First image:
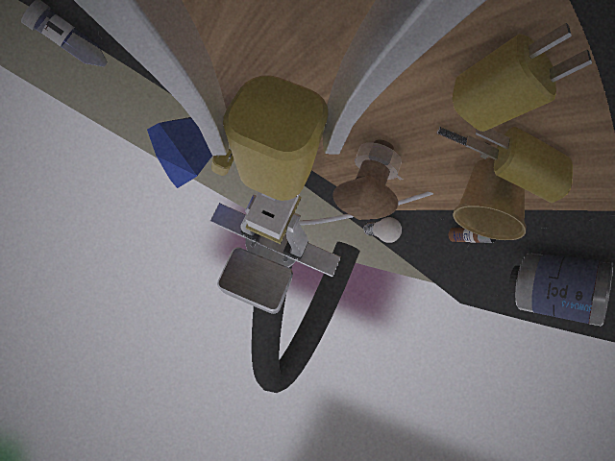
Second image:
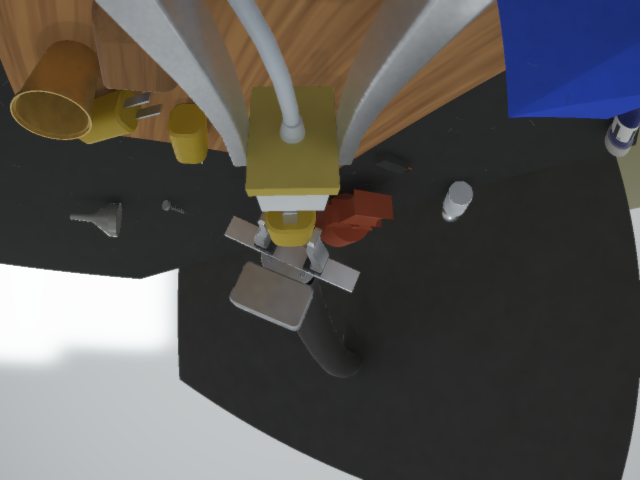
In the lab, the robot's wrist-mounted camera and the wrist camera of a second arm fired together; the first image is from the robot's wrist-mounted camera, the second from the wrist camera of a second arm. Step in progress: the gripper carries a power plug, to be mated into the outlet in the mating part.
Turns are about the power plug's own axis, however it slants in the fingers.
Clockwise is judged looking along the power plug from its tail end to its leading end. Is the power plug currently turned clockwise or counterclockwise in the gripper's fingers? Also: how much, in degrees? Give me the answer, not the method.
26° clockwise
